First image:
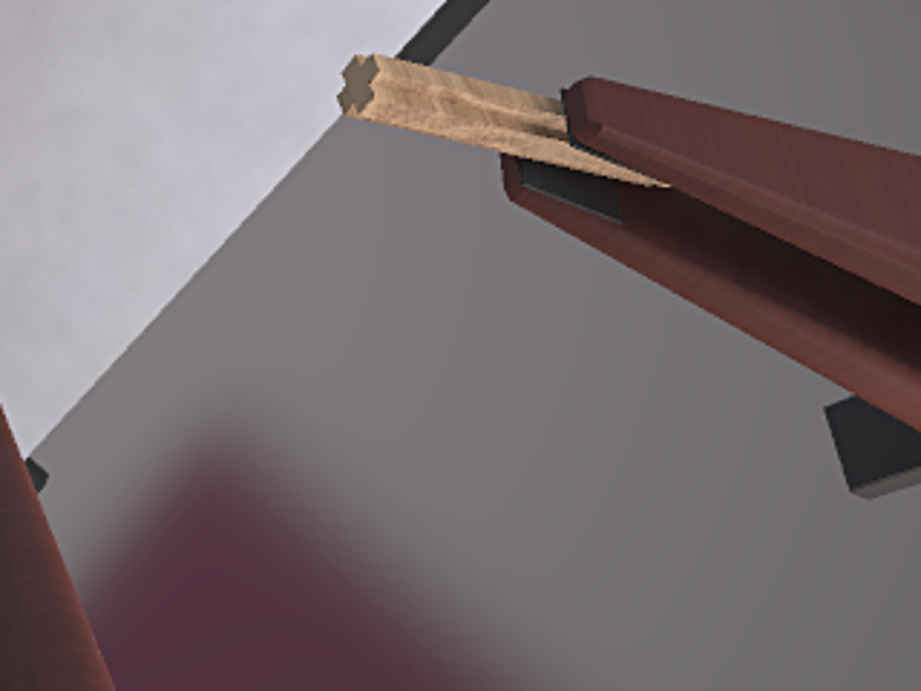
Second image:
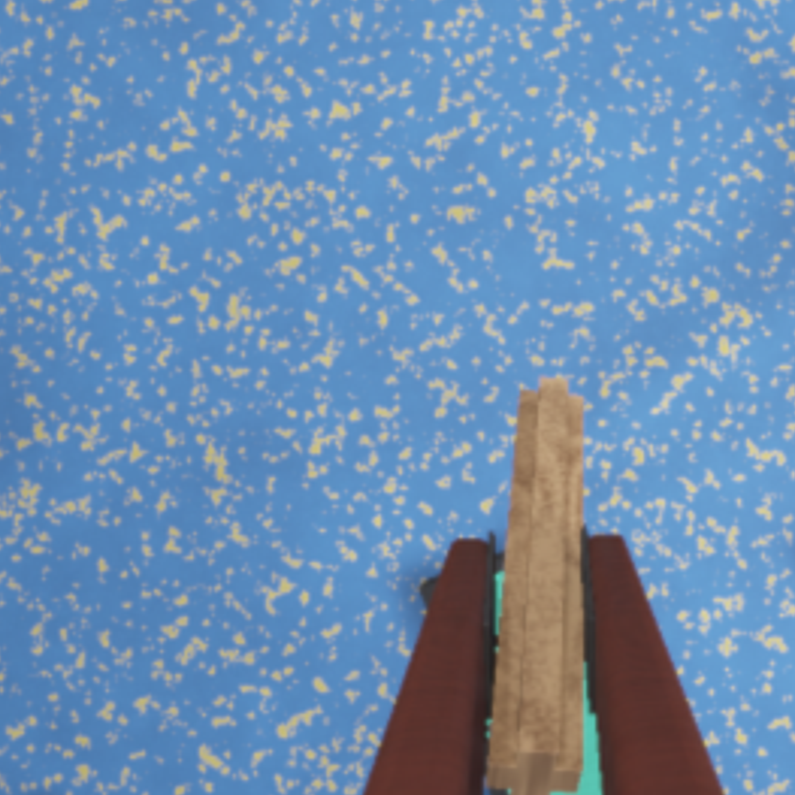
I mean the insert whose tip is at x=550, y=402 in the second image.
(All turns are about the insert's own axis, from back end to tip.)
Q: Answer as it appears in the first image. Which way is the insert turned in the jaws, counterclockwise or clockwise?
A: Counterclockwise
